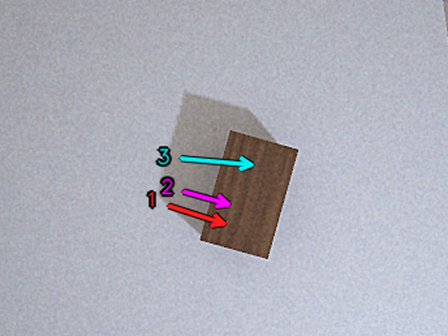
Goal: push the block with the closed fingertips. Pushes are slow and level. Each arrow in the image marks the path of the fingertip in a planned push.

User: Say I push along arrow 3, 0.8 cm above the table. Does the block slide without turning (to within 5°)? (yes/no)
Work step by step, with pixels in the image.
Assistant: The push goes from [181, 158] to [251, 164].
In the image, it goes mostly right.
The center of mass is at [248, 196].
The push's line passes above the center of mass.
Pushing right, above the center of mass, turns it clockwise.
Answer: no
